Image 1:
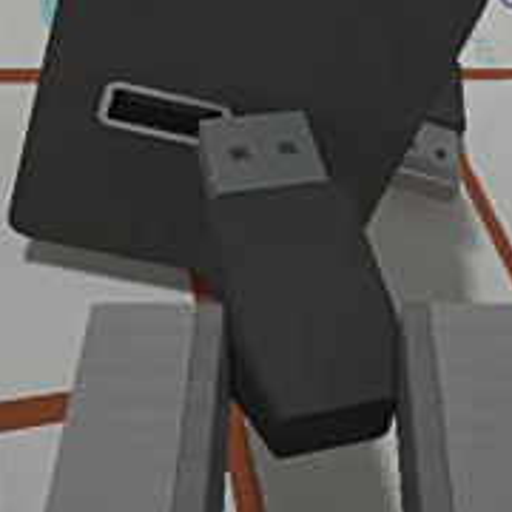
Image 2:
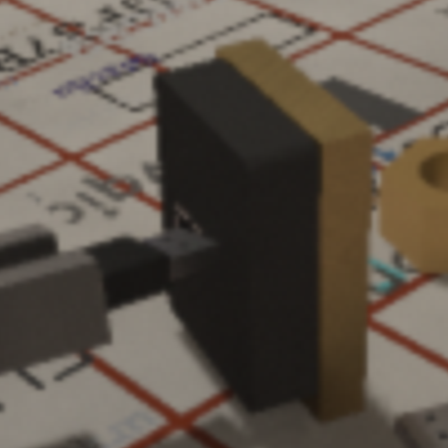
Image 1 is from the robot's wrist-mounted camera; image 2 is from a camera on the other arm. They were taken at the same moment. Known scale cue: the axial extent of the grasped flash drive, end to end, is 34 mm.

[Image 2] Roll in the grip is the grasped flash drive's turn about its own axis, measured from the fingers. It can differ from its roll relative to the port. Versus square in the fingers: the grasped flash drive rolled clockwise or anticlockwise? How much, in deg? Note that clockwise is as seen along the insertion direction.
clockwise, 8°

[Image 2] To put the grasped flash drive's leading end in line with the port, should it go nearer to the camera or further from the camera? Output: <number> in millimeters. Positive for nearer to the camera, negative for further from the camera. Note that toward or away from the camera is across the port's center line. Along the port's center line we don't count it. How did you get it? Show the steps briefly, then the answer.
Image 2: tip at (199, 245), port at (188, 232)
Image 1: tip at (250, 128), port at (164, 115)
Let g be the gap along the axis, d the offset away from image 2's camera, and s the offset downward in image 2
s ≈ 3.0 mm
In image 2 it looks -1.3 mm out along the axis: 0.95 g + 0.32 d = -1.3
In image 1 it looks 9.7 mm across the axis (right is positive): -0.88 d + 0.48 s = 9.7
Solving: g = 1.8 mm, d = -9.4 mm
Answer: -9.4

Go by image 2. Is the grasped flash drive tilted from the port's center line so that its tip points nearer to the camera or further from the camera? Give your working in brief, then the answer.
If it were straight, the grasped flash drive would be seen about 71° from end-on
It's seen about 56° from end-on
Its tail end leans 71 - 56 = 15° nearer to the camera, so its tip points further from the camera
Answer: further

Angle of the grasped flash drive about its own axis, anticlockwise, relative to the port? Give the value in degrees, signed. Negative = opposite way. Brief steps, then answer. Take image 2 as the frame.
Across its tip, its midline runs from (199, 234) to (200, 256)
Matched to the port, that would run from (200, 235) to (198, 255)
So it's rolled about 10° anticlockwise
Answer: 10
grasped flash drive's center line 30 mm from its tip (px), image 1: (322, 382)
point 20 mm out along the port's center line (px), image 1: (134, 273)
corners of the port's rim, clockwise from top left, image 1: (114, 86), (224, 111), (212, 142), (105, 118)
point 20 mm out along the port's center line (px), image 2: (94, 257)
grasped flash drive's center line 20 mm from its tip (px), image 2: (113, 273)
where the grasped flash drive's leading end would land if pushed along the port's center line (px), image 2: (208, 243)
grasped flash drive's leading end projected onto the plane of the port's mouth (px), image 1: (251, 116)

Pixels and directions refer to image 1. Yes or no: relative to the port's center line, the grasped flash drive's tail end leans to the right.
yes

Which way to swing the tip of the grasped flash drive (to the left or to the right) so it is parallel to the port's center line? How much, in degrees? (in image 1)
right, 15°
